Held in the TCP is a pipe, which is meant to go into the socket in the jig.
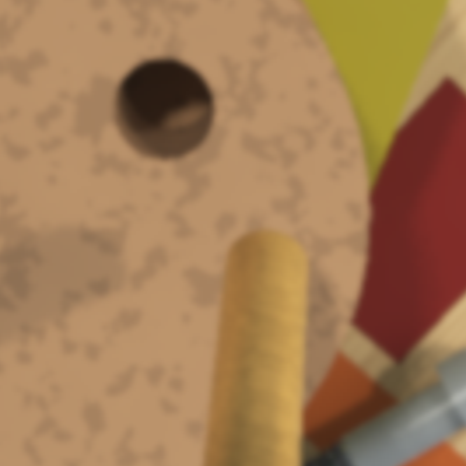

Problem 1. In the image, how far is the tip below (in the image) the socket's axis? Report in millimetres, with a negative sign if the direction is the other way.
+17.0
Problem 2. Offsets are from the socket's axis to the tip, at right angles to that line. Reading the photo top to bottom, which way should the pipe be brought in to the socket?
Toward the top
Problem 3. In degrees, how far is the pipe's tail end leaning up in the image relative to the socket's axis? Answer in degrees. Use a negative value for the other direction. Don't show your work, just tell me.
-20
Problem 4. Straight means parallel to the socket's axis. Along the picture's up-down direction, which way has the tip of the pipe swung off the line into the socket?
Upward
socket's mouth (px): (164, 109)
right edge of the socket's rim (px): (215, 109)
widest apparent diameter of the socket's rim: 104 px
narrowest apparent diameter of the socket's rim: 101 px
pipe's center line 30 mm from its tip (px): (255, 408)
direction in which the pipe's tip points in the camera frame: [0.05, -0.67, 0.74]
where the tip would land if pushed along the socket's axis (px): (262, 227)
